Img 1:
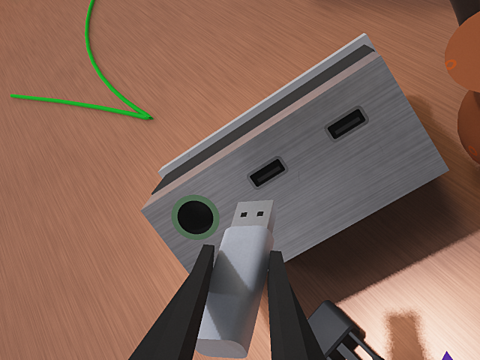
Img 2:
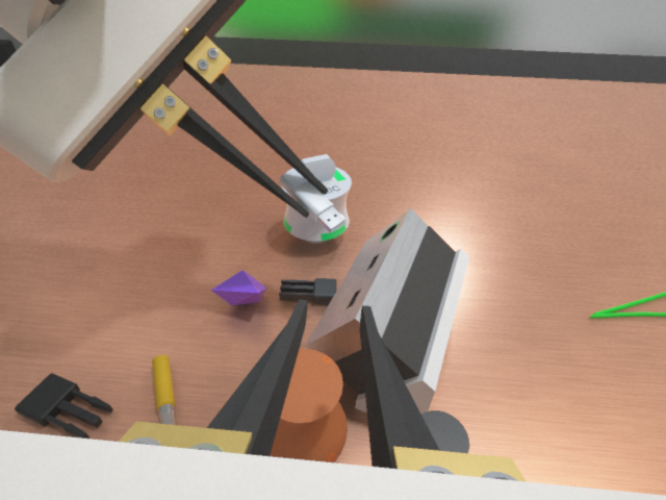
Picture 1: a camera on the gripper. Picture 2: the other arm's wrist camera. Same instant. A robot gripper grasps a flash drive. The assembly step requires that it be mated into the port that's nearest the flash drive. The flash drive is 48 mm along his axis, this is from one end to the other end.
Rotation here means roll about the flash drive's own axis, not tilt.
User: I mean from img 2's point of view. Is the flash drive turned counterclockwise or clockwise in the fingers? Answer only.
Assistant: Clockwise
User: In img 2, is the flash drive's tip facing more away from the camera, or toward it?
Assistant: Toward
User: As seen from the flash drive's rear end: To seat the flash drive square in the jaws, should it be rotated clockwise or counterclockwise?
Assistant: Clockwise
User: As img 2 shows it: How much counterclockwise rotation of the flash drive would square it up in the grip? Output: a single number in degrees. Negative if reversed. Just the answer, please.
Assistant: +22
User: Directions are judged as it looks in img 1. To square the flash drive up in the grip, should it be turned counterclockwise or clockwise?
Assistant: Clockwise
